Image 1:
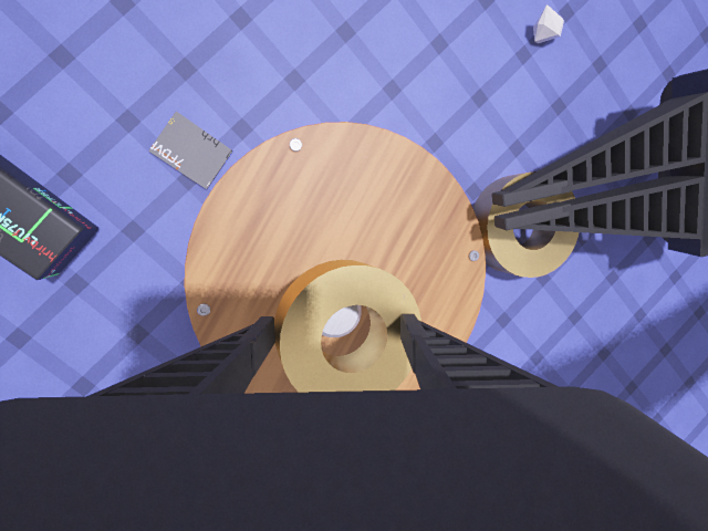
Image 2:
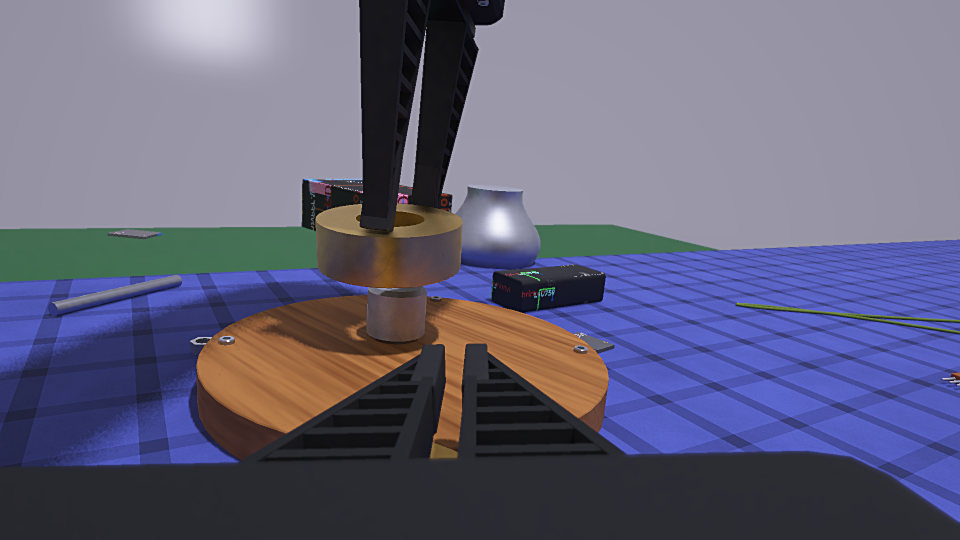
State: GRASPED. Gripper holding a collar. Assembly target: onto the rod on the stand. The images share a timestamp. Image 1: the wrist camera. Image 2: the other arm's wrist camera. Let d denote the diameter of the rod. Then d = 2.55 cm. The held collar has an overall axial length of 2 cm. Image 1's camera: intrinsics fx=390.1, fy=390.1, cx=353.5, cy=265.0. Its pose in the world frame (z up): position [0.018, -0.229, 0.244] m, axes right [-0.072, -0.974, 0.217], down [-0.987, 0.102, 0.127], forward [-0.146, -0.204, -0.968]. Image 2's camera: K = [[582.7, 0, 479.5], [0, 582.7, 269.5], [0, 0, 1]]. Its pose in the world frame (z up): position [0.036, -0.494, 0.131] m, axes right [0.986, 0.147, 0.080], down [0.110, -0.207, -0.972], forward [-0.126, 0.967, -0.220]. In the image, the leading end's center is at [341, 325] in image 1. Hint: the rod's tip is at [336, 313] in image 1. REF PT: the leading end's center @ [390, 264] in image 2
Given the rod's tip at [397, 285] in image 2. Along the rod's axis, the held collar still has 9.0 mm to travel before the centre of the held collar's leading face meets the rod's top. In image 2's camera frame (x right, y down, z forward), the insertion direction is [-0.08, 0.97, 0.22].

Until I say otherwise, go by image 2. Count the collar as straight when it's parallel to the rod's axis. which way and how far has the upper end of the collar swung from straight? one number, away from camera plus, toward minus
-5.2°
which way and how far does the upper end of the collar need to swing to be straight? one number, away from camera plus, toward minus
+5.2°
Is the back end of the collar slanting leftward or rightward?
It slants leftward.
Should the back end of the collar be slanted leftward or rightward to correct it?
It should be slanted rightward.
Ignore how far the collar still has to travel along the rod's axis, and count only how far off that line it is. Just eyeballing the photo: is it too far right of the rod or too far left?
It's too far left.
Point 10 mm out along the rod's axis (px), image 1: [340, 318]
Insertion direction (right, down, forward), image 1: [-0.22, -0.13, 0.97]
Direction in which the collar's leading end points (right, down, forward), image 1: [-0.31, -0.13, 0.94]
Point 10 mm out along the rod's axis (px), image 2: [399, 262]
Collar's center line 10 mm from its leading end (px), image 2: [390, 241]
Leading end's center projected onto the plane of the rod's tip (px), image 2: [389, 284]
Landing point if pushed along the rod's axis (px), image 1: [337, 320]
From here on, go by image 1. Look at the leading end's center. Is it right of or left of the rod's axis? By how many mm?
Right, 0.7 mm
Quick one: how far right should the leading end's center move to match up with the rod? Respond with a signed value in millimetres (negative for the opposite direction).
-0.7
